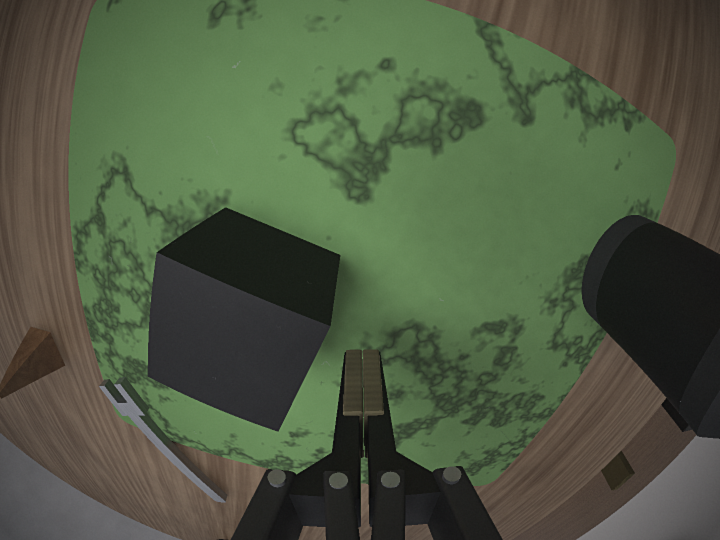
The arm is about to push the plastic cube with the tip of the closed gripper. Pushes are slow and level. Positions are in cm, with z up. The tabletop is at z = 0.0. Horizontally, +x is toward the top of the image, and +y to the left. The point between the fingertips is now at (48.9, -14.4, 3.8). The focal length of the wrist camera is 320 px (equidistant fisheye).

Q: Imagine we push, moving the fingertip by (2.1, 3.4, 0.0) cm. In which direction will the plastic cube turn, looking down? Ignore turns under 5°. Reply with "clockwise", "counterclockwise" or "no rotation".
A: counterclockwise

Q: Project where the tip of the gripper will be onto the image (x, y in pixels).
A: (270, 329)

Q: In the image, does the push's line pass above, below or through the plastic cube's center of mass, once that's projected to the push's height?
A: Above it
